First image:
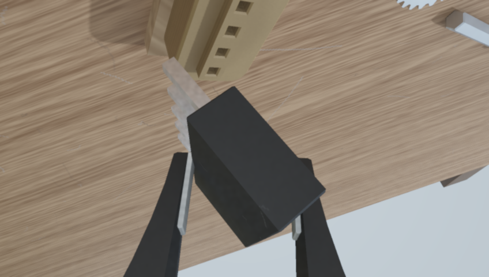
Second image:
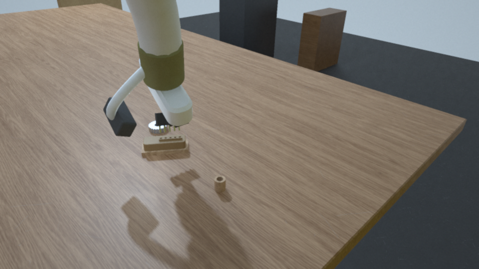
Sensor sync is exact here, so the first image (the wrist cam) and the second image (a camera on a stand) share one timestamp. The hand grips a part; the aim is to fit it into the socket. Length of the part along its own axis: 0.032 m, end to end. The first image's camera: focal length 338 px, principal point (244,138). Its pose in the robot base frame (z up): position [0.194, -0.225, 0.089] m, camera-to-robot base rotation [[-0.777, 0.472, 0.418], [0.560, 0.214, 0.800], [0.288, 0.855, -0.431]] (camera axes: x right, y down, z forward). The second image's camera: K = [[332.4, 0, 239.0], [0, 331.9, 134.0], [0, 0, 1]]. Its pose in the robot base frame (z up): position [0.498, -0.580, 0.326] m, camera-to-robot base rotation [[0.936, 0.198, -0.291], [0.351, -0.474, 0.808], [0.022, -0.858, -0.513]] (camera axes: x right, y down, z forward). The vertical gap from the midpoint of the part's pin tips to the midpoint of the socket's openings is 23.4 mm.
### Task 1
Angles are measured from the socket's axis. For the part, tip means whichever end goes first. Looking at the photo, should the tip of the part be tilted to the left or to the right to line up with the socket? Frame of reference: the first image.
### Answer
To the right.

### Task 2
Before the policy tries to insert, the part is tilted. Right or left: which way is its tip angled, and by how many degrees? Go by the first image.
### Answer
Left, 22.0 degrees

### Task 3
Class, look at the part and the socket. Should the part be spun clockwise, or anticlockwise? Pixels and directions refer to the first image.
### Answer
clockwise

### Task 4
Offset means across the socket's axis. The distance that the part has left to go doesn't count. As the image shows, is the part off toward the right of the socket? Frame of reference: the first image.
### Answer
No

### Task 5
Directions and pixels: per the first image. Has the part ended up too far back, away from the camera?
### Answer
No

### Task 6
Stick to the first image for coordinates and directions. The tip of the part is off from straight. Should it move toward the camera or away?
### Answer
away

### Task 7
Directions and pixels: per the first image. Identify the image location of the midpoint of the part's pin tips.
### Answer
(176,106)

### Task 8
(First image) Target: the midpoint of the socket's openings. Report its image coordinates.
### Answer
(232,32)

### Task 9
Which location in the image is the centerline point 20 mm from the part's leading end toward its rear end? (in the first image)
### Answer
(235,178)

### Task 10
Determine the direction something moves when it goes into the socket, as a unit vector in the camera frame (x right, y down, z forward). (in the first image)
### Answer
[-0.29, -0.86, 0.43]

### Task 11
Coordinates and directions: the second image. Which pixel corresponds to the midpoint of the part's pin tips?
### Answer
(169,131)

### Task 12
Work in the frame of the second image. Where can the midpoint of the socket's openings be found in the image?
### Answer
(170,137)

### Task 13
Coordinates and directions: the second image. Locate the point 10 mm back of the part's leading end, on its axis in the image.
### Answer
(169,125)

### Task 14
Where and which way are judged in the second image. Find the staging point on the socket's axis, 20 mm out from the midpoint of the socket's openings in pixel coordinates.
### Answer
(169,127)

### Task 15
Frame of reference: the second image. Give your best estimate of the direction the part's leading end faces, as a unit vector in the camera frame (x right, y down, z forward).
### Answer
[0.07, 0.99, 0.12]

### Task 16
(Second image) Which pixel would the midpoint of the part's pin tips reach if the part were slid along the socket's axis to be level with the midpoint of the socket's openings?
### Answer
(171,143)

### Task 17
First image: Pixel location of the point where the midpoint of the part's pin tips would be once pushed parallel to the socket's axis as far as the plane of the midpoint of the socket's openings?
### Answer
(156,27)

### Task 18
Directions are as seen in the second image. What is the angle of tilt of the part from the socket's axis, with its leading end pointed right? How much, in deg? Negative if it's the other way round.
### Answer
0.0
